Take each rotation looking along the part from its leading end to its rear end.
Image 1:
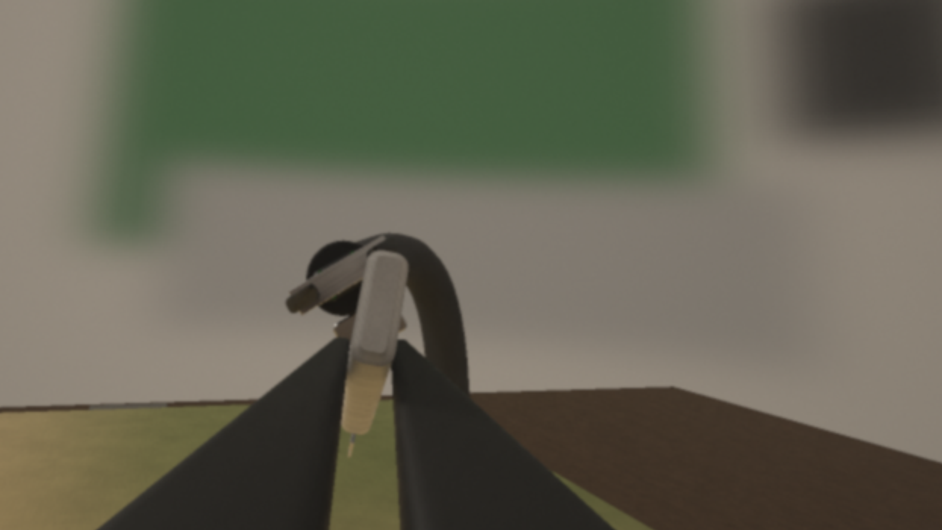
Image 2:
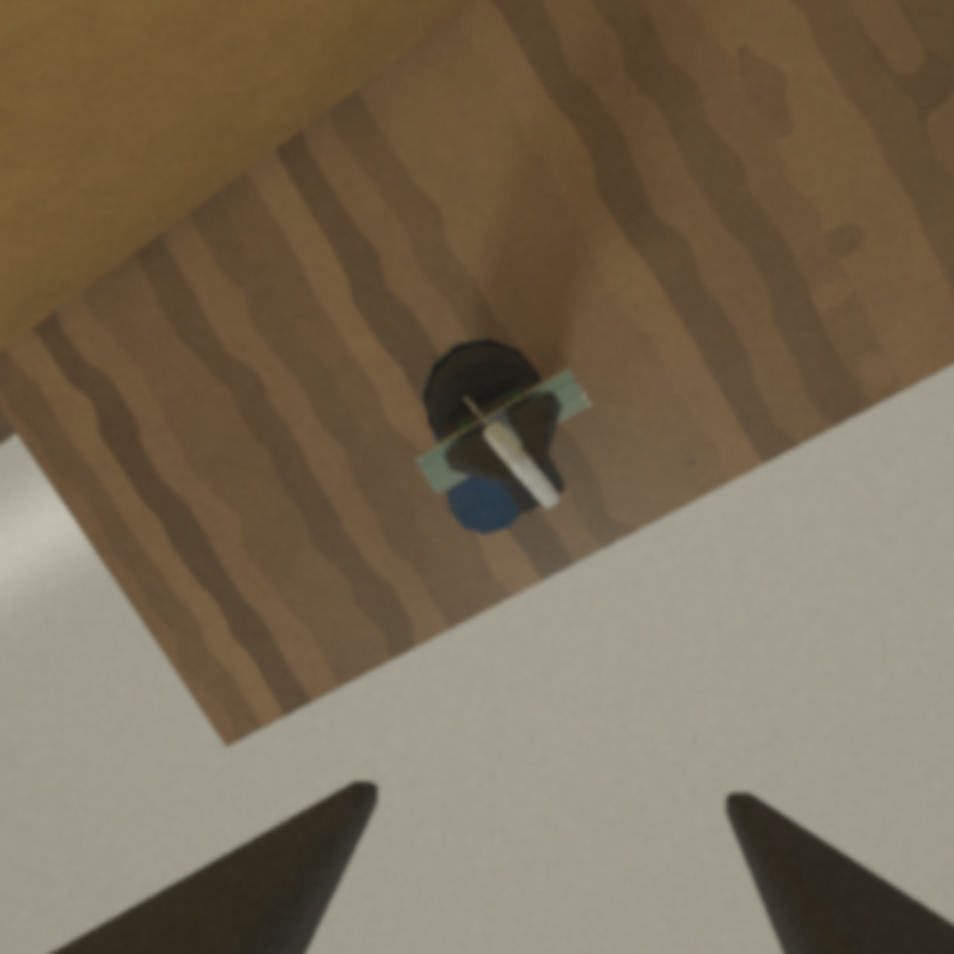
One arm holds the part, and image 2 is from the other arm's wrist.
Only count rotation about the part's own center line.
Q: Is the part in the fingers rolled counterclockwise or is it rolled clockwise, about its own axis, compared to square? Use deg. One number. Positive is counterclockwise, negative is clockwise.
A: 9

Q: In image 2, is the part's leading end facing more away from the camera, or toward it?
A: Toward

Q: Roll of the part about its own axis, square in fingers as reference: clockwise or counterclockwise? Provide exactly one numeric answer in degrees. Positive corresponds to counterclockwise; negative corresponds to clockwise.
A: 9
